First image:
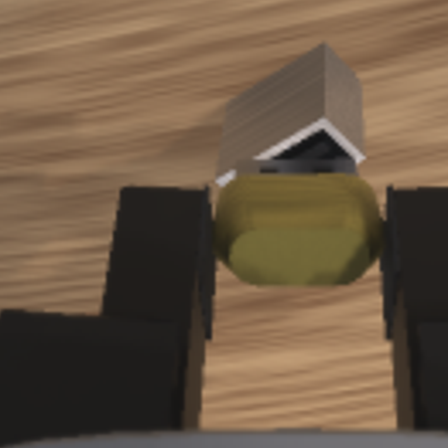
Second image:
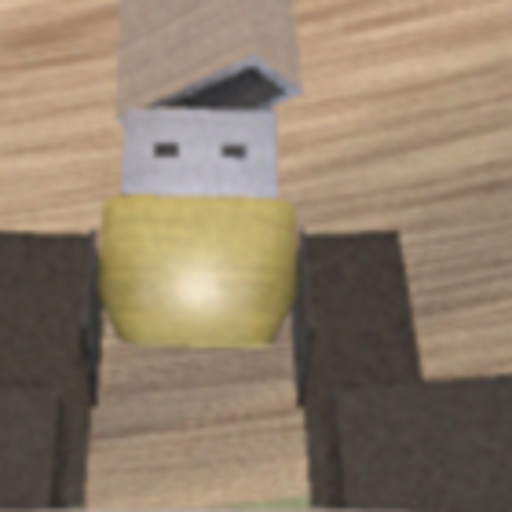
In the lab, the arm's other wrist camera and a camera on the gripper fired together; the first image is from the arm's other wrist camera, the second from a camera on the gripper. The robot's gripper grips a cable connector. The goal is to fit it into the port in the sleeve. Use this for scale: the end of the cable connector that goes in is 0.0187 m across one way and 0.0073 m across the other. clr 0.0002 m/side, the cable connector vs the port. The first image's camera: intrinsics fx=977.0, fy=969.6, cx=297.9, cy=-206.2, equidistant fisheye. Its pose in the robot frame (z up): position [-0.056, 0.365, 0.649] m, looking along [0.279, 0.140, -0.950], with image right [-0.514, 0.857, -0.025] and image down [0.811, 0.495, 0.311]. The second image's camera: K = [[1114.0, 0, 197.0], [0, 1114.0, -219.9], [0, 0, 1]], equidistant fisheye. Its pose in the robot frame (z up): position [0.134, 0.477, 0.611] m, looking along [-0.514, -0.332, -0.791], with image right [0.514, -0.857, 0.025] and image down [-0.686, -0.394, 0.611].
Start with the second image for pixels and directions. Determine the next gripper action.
Swing the cable connector's rear end 3° to the right and 19° toward the viewer, pivoting on its tip. Twist it 38° anticlockwise, as seen from its rear end. Shift the cable connector 1 mm to the right. Then slide it straight in.
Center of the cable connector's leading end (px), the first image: [295, 179]
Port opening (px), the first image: [289, 170]
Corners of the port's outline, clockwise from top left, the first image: [227, 181], [322, 127], [352, 157], [258, 209]
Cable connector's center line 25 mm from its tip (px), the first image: [299, 245]
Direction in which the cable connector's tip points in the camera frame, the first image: [-0.02, 0.02, 1.00]
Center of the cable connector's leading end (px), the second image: [201, 116]
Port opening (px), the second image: [208, 107]
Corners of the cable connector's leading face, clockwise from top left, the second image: [125, 106], [277, 109], [273, 125], [128, 122]
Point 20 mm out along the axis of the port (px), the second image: [214, 243]
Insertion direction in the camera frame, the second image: [-0.03, -0.61, 0.79]
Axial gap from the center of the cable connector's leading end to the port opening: 2 mm
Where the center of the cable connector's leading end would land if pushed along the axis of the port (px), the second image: [200, 105]
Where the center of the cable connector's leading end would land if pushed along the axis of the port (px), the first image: [295, 172]
